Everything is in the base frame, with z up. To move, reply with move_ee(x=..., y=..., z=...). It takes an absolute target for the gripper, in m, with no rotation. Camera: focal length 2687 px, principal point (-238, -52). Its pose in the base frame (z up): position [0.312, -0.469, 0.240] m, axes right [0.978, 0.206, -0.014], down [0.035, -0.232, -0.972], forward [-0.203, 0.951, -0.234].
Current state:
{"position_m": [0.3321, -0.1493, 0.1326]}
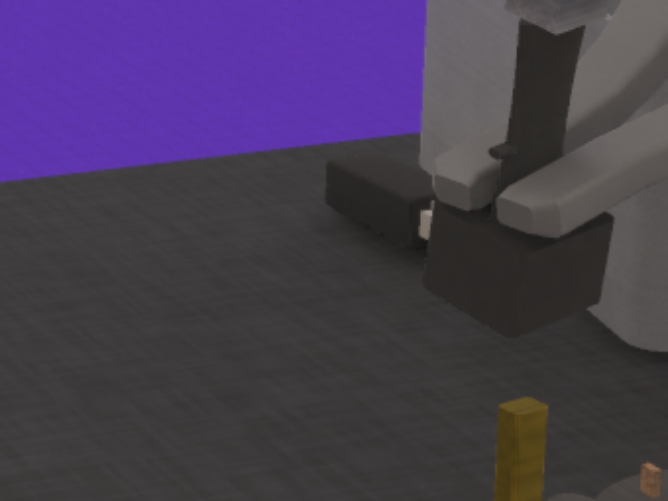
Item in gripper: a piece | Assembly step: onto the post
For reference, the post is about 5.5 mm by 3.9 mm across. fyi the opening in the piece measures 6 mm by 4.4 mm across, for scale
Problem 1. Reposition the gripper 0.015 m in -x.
move_ee(x=0.3171, y=-0.1493, z=0.1326)
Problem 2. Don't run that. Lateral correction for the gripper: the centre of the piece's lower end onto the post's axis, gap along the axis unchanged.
move_ee(x=0.3346, y=-0.1473, z=0.1326)
